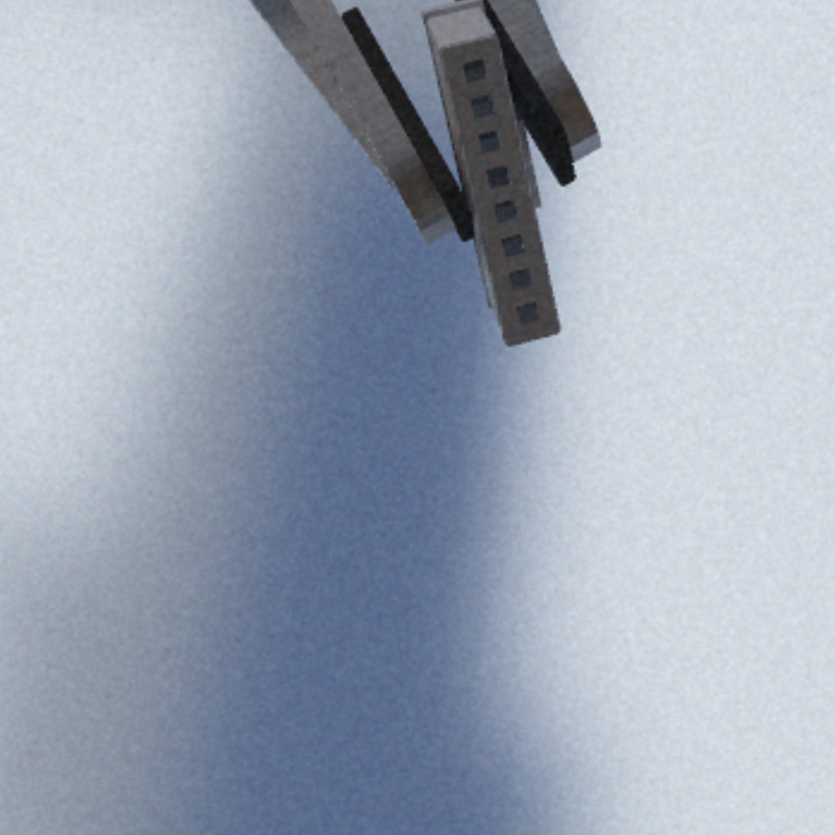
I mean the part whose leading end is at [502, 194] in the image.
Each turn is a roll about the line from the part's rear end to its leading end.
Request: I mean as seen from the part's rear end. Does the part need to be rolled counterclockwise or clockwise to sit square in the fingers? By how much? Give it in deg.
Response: 14° clockwise
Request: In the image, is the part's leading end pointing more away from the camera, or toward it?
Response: toward
